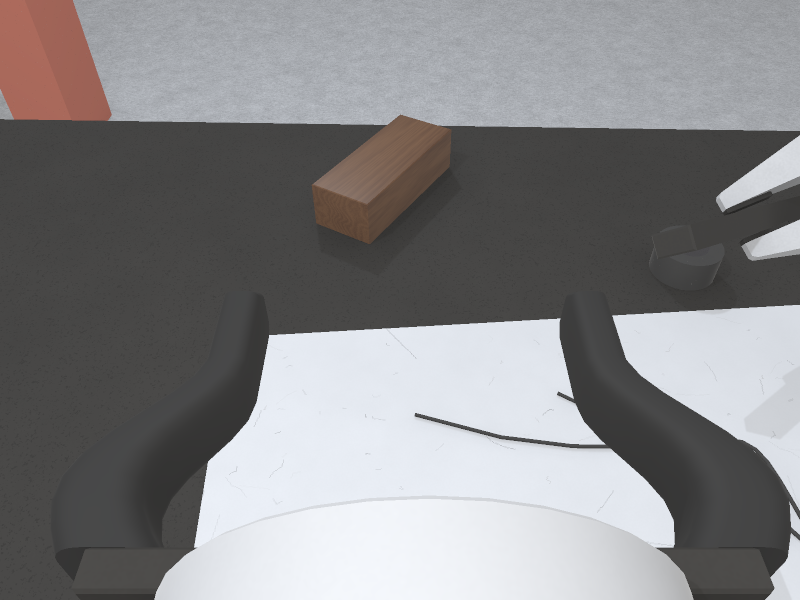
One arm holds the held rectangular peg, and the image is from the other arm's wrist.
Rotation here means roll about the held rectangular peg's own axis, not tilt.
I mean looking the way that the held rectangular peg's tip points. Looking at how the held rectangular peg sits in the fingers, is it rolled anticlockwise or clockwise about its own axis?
anticlockwise
